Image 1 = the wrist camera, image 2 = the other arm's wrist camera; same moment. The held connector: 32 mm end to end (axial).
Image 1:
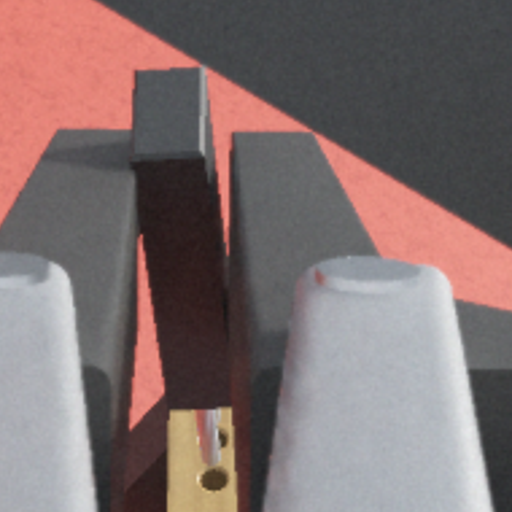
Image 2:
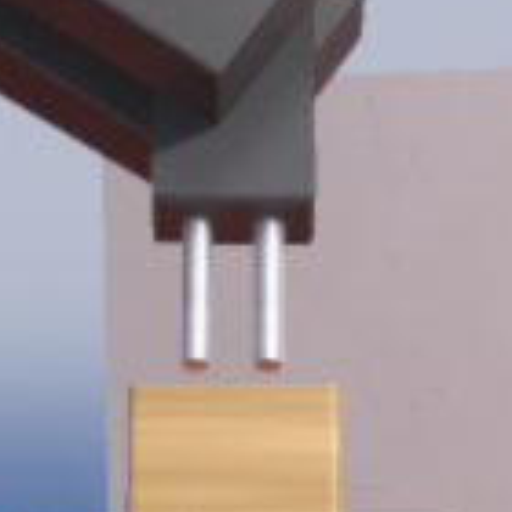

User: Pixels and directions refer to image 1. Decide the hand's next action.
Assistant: Tilt the held connector's tail end 3° right, pivoting on its tip. Then slide it straight in.

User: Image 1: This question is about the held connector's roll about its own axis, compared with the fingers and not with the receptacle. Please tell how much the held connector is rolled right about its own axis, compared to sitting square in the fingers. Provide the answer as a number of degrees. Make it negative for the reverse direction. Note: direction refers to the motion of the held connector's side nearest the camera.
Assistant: 0
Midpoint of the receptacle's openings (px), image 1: x=213, y=458
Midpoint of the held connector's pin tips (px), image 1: x=211, y=438
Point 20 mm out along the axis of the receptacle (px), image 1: x=207, y=271
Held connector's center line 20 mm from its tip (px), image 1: x=185, y=245
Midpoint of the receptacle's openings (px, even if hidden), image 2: x=234, y=411
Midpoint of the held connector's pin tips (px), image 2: x=231, y=365
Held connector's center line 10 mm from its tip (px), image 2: x=233, y=187
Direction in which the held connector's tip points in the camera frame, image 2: [-0.01, 0.90, -0.44]
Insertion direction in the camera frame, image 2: [0.00, 0.92, -0.38]
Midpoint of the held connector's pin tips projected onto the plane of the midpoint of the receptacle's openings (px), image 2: x=231, y=412
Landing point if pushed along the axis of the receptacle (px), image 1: x=211, y=459
